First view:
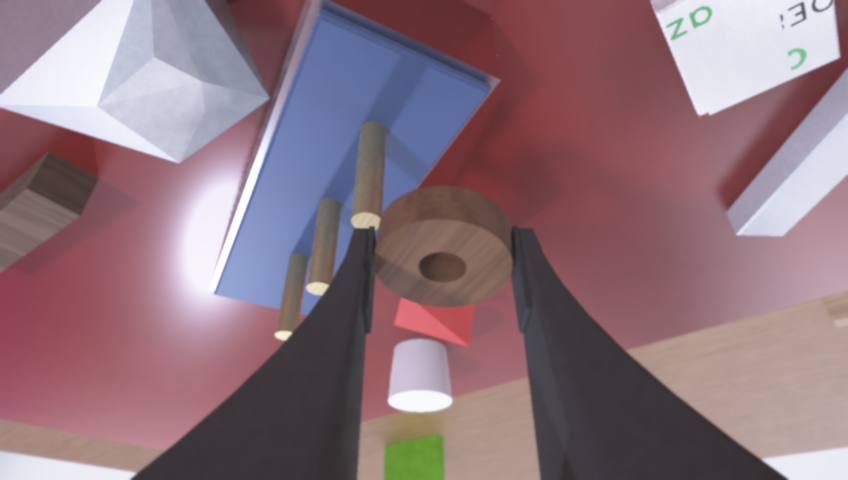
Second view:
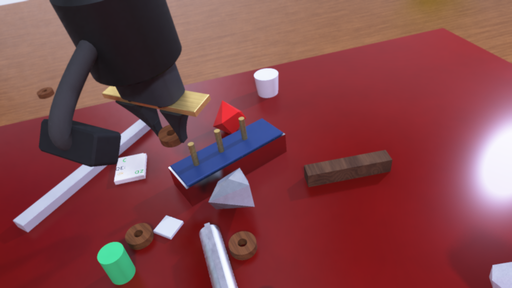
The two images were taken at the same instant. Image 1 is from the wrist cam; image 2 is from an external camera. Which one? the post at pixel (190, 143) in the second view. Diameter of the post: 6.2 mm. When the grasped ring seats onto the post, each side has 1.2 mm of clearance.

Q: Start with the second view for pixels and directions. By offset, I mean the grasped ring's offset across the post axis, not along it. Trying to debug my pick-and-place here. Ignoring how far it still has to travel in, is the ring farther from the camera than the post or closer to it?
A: Farther
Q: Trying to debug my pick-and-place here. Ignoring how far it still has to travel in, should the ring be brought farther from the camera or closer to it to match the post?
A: Closer
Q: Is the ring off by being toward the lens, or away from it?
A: Away from the lens, 7.1 mm.
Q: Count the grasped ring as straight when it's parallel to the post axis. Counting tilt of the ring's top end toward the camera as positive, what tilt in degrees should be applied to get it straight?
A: -7.1°
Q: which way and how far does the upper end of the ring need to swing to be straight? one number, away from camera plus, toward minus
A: +7.1°
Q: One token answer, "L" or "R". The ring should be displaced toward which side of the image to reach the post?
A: R
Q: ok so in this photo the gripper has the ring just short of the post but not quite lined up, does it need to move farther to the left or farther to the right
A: farther to the right
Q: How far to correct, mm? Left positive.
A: -14.9 mm
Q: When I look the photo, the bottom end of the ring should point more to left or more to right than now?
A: left
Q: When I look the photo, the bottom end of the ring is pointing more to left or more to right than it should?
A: right
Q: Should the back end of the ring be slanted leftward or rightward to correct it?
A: It should be slanted rightward.
